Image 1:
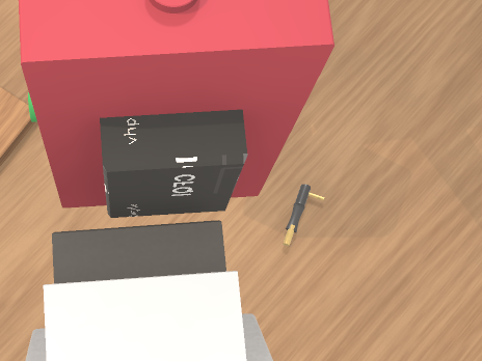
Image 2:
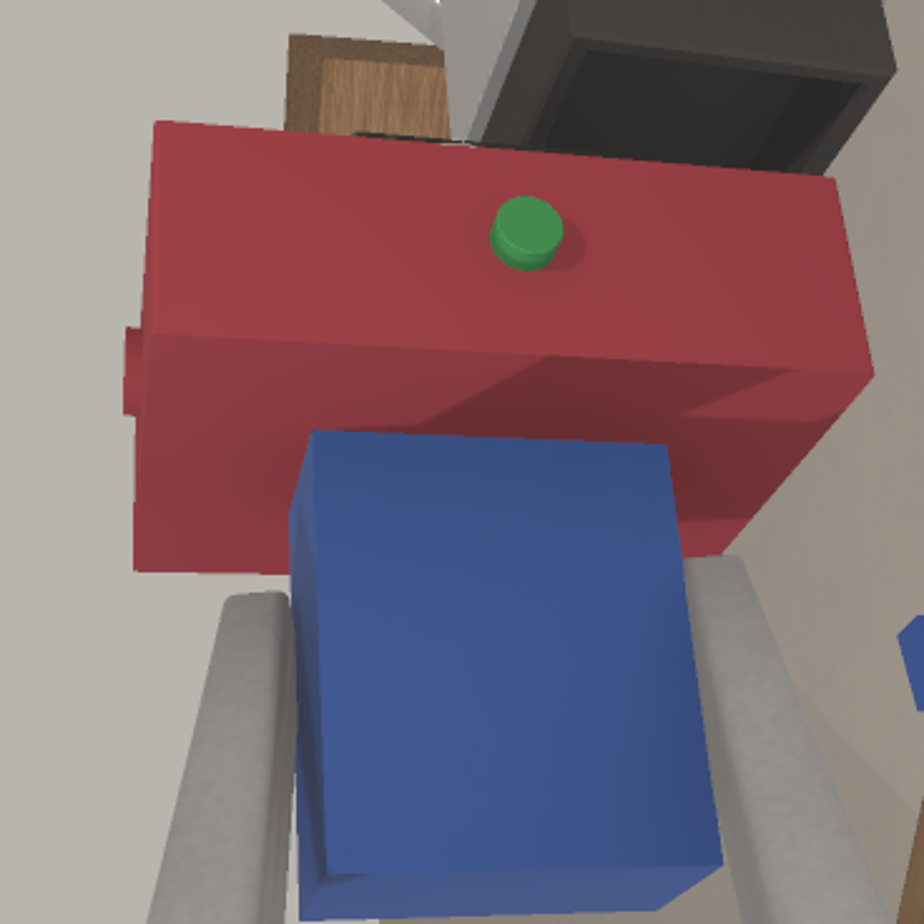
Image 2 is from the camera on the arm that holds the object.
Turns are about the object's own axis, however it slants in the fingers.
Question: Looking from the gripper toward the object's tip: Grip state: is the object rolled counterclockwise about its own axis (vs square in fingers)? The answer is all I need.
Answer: no
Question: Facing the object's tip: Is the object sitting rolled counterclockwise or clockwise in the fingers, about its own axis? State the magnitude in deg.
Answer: counterclockwise, 15°
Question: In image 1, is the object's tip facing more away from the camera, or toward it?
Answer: toward
